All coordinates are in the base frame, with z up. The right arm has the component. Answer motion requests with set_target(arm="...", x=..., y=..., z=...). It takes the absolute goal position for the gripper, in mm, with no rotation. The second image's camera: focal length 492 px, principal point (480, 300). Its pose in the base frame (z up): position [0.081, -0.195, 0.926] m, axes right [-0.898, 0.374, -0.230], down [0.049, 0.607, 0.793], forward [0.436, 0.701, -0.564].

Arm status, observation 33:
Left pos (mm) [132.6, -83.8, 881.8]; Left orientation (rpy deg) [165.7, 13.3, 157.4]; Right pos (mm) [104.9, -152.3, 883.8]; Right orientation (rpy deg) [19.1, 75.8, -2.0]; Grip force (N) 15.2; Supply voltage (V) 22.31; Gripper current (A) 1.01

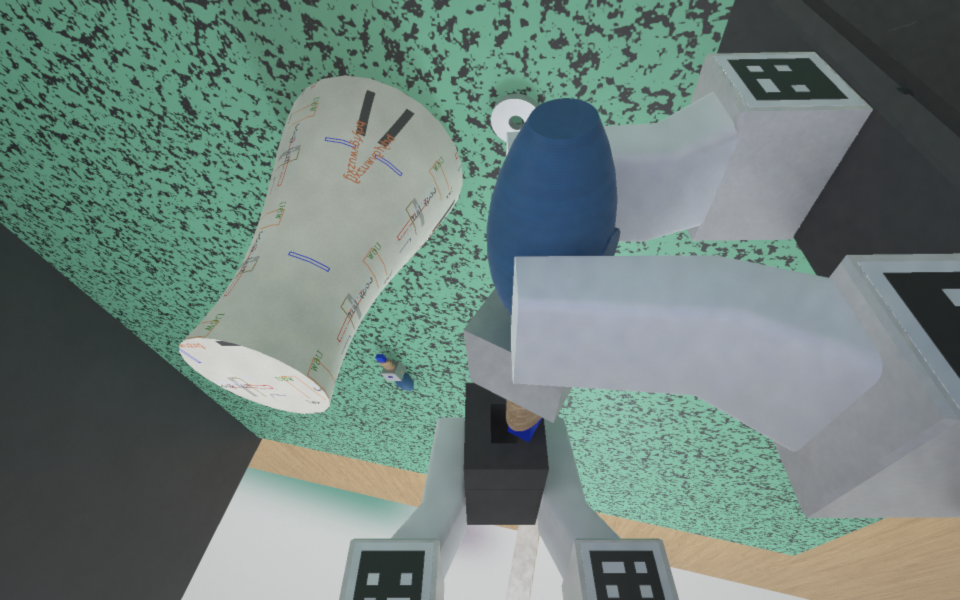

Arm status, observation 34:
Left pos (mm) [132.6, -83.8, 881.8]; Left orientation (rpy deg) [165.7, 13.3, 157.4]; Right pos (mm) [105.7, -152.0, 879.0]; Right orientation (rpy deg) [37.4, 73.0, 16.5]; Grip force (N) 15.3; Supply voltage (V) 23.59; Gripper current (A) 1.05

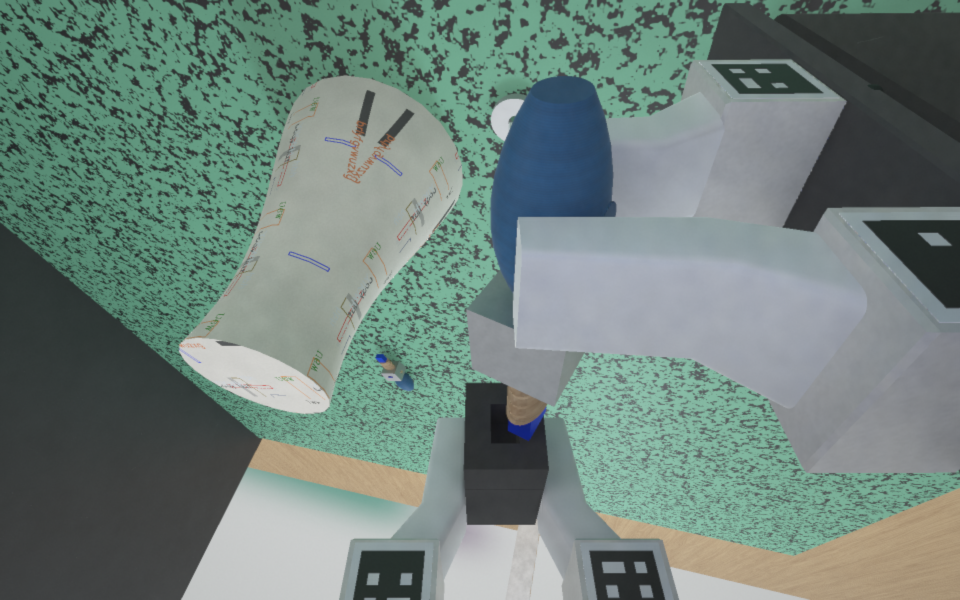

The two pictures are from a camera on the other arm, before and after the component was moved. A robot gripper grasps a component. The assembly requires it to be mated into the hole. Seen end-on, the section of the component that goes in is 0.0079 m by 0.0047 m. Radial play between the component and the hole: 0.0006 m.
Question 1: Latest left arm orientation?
[165.7, 13.3, 157.4]
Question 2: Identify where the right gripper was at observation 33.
[104.9, -152.3, 883.8]
